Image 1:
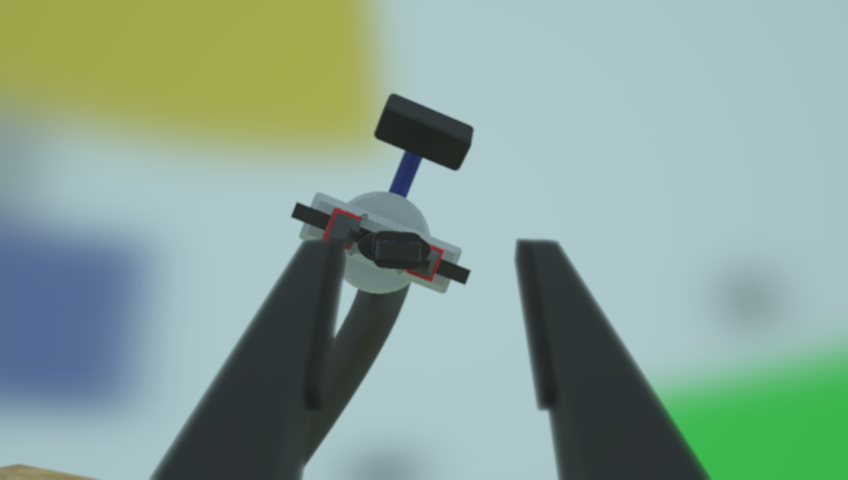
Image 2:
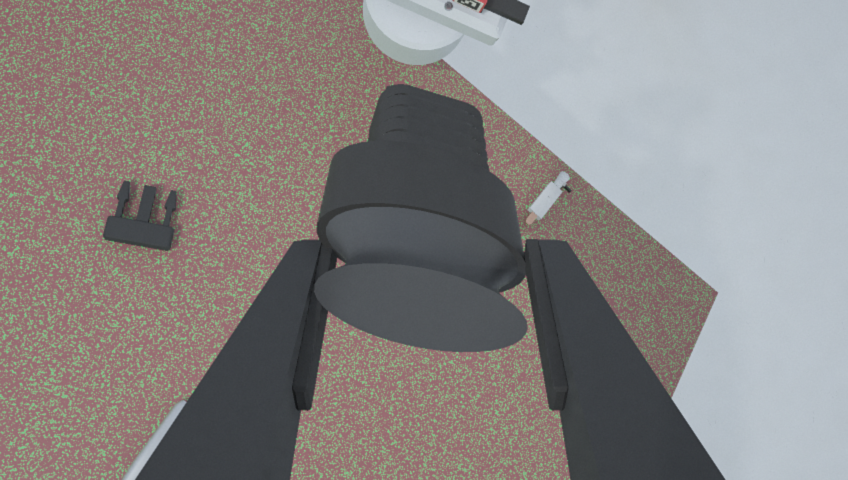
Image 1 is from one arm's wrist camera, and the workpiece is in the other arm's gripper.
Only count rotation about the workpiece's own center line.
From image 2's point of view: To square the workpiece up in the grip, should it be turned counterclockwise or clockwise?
counterclockwise
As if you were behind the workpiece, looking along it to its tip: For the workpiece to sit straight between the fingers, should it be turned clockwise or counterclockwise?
counterclockwise
